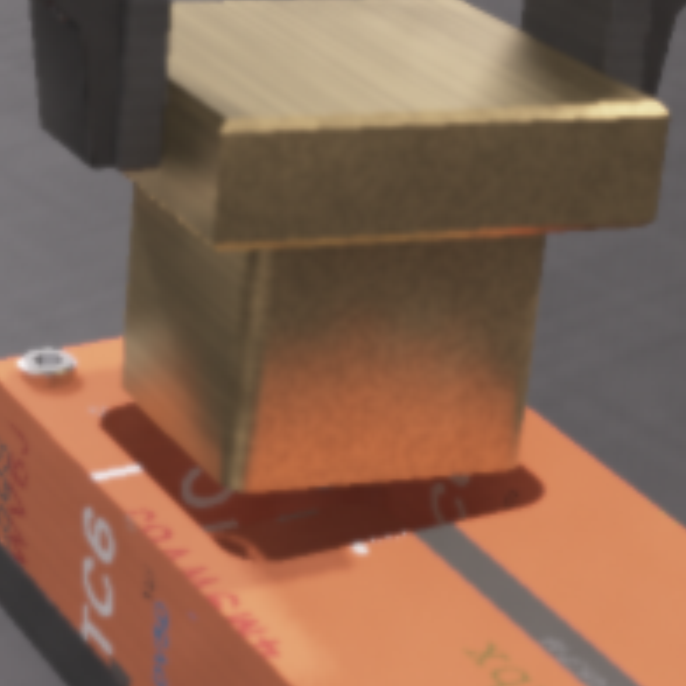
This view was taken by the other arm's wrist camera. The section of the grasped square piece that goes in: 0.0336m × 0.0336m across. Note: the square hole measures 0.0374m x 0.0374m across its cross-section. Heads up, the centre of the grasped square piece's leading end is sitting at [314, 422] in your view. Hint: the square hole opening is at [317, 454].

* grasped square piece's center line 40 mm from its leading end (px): [349, 51]
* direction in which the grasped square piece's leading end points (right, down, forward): [-0.06, 0.92, 0.38]
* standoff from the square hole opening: 2.7 mm
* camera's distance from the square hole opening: 31.1 cm
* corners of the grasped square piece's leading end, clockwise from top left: [111, 378], [390, 358], [530, 468], [228, 494]
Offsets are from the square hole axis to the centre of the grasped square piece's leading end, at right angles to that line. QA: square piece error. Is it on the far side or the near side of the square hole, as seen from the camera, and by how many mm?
Far side, 2.0 mm
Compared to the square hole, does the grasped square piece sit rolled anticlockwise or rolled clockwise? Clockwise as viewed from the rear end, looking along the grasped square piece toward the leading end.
clockwise
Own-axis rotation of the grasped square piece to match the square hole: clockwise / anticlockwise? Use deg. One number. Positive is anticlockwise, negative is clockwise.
5
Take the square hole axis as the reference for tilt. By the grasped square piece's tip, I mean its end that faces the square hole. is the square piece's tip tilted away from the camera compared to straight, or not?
no
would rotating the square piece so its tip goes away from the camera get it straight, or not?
yes
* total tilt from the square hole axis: 7°
